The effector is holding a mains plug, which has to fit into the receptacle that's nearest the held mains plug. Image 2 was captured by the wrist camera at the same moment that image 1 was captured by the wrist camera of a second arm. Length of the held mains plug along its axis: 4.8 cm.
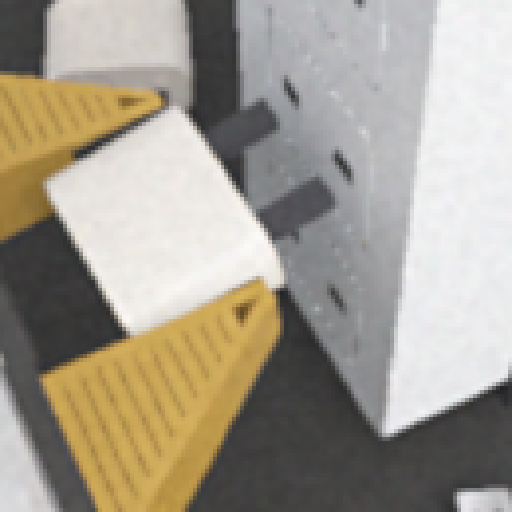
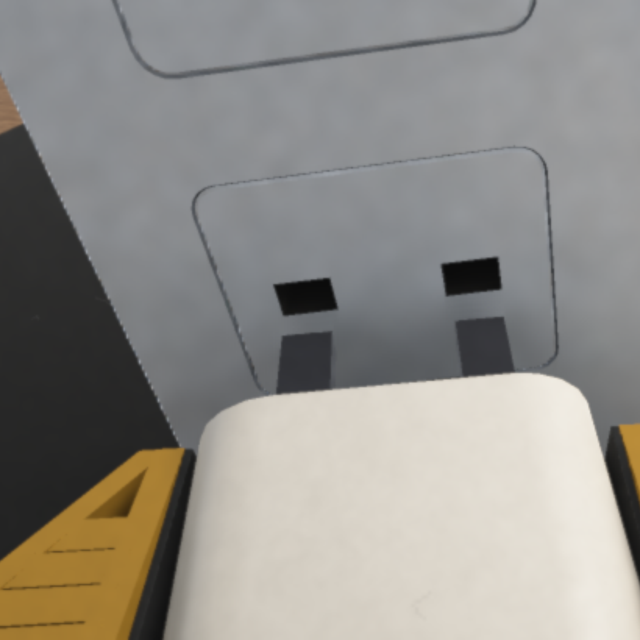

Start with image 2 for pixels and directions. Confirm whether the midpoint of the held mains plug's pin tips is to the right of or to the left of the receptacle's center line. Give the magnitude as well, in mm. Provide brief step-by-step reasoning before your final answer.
Tip at (395, 333), receptacle at (388, 287)
Gap along the axis ≈ 3.9 mm
Pushed straight in, it lands at (396, 315)
Its miss has a component of 9.7 px right
Scale that way ≈ 7.54 px/mm
Offset = 9.7 / 7.54 = 1.3 mm
Final answer: 1.3 mm right

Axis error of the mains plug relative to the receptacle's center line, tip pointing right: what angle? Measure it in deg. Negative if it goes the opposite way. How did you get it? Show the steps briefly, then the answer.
Tip at (395, 333)
30 mm back along its center line: (406, 560)
If it were straight, that would be at (381, 530)
The difference has a component of 28.6 px right
At about 10.36 px/mm, that's 28.6 / 10.36 = 2.8 mm
Its back end leans asin(2.8 / 30) = 5° that way, so its tip points left
Final answer: -5

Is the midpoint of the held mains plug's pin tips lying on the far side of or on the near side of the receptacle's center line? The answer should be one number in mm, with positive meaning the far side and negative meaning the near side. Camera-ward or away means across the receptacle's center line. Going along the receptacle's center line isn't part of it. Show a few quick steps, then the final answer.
Image 2: tip at (395, 333), receptacle at (388, 287)
Image 1: tip at (299, 150), receptacle at (316, 128)
Let g be the gap along the axis, d the offset away from image 2's camera, and s the offset to the right in image 2
s ≈ 1.3 mm
In image 2 it looks 5.9 mm out along the axis: 0.56 g + 0.83 d - 0.01 s = 5.9
In image 1 it looks 4.9 mm out along the axis: 0.95 g + 0.29 d - 0.12 s = 4.9
Solving: g = 4.0 mm, d = 4.4 mm
Final answer: 4.4

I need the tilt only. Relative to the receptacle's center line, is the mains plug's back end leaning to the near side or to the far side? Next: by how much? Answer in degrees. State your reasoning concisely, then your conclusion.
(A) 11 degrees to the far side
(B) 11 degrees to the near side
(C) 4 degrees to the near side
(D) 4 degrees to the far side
If it were straight, the mains plug would be seen about 38° from end-on
It's seen about 49° from end-on
Its back end leans 49 - 38 = 11° to the far side, so its tip points to the near side
Final answer: A

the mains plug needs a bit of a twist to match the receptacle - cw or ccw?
ccw

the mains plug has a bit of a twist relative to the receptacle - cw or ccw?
cw

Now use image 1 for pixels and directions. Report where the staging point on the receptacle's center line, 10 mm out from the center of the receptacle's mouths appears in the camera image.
(272, 145)

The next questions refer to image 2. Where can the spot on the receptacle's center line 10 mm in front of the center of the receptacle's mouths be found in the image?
(384, 334)

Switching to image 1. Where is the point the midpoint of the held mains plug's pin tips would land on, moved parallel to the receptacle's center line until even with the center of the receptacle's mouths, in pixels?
(316, 143)

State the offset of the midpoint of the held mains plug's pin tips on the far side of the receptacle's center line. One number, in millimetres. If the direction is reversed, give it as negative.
3.7

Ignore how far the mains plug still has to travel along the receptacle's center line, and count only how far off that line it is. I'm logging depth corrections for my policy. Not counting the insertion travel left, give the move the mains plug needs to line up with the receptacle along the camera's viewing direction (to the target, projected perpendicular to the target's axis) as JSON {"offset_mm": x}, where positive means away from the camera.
{"offset_mm": -3.7}

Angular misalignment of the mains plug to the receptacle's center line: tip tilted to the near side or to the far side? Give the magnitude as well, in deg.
8 degrees to the near side

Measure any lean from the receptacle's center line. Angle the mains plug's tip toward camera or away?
away
